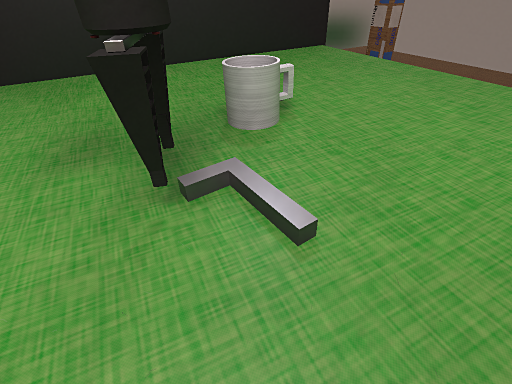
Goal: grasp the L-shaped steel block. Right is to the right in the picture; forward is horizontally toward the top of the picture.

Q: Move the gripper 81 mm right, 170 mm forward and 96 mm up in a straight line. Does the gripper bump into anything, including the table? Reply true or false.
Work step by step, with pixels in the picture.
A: Path of the gripper's tip: (165, 163) to (252, 19)
Height above the table: 24 mm to 120 mm
Nothing is in the way.
Answer: false
